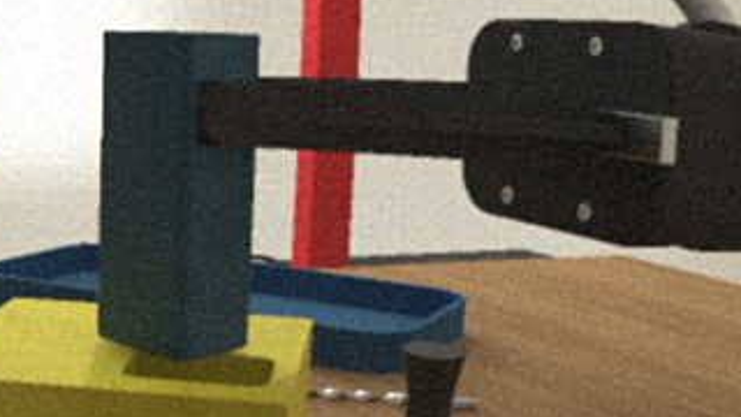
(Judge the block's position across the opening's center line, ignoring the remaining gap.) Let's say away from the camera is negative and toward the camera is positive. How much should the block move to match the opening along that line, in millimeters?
+16 mm

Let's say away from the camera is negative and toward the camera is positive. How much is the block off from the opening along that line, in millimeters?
-16 mm

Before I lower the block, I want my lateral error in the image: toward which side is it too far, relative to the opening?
The left.

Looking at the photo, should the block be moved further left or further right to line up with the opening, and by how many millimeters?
Further right, 7 mm

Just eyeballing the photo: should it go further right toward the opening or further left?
It should go further right.
